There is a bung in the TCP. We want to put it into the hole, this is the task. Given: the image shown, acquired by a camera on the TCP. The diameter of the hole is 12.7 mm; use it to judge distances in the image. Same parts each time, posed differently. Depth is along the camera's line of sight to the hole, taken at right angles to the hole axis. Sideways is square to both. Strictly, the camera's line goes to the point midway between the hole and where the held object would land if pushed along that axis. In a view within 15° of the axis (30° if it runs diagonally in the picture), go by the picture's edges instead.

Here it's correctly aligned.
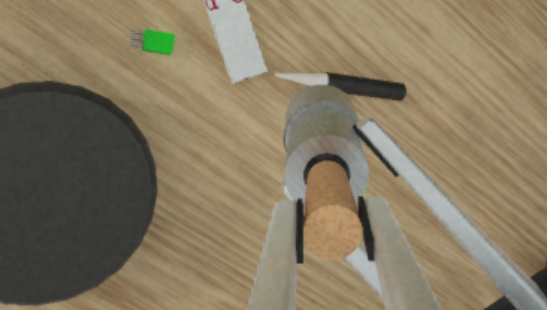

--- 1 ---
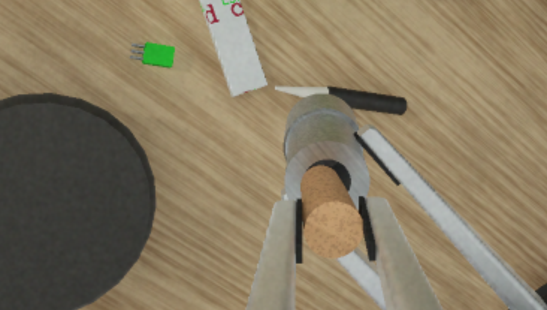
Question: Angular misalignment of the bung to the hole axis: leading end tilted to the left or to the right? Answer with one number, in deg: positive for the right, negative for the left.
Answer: -4
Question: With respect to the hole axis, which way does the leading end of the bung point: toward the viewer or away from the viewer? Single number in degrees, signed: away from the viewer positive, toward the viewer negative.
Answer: 1
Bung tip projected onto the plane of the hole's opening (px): [320, 184]

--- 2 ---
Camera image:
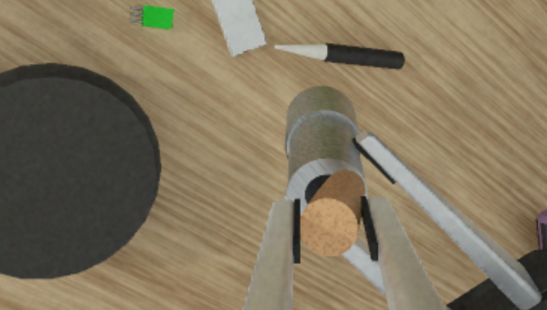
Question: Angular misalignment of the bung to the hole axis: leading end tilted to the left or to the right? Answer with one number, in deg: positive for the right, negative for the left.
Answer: 9
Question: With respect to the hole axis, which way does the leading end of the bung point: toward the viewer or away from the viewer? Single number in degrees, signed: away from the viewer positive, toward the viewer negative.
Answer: 15
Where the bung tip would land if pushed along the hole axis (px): [343, 173]

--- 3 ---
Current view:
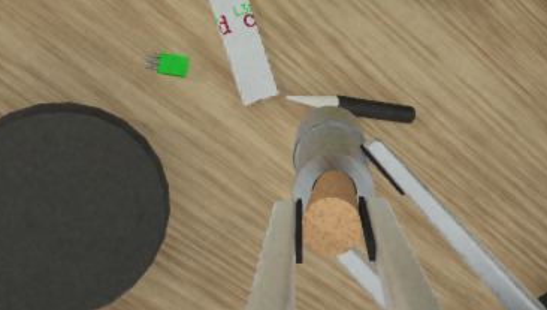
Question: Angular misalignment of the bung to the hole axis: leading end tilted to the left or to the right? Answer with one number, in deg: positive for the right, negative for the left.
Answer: 2
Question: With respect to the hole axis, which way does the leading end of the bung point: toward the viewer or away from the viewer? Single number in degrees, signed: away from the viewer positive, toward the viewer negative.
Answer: 6
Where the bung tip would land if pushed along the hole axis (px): [333, 180]

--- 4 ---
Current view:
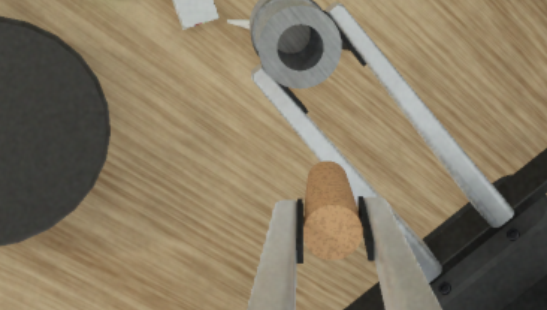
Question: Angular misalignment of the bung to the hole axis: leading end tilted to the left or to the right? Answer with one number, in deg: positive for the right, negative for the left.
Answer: 6
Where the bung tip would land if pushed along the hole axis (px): [321, 164]

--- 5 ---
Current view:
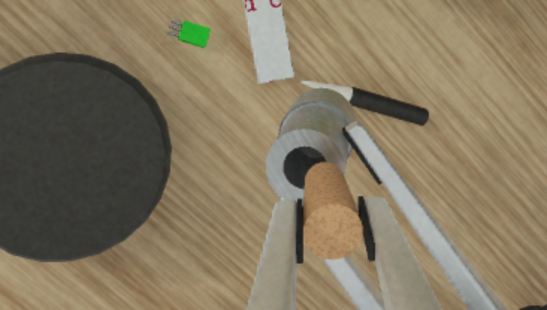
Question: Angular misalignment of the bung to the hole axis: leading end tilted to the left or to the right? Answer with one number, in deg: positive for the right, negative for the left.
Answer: -8
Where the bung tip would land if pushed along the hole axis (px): [327, 168]

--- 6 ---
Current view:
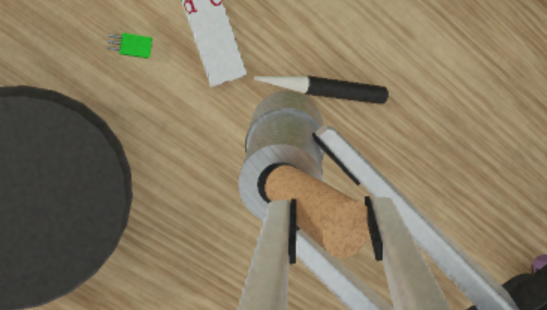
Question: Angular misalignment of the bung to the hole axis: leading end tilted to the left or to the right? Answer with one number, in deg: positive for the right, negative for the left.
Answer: -28
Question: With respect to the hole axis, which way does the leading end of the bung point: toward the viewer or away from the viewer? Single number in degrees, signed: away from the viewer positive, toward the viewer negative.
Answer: 4
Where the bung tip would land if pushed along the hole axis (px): [284, 180]

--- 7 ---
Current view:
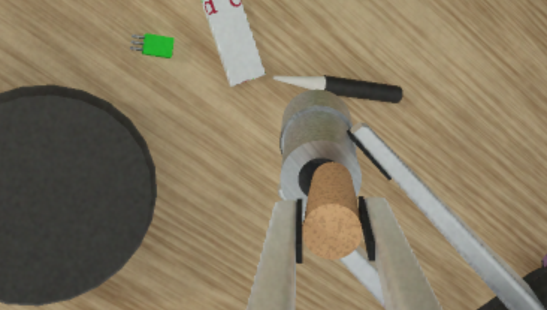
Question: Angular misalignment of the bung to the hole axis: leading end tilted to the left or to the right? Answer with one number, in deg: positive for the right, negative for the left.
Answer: 3
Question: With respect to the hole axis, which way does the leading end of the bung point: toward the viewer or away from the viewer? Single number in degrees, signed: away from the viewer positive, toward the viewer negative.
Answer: 1
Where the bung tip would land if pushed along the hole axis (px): [330, 170]
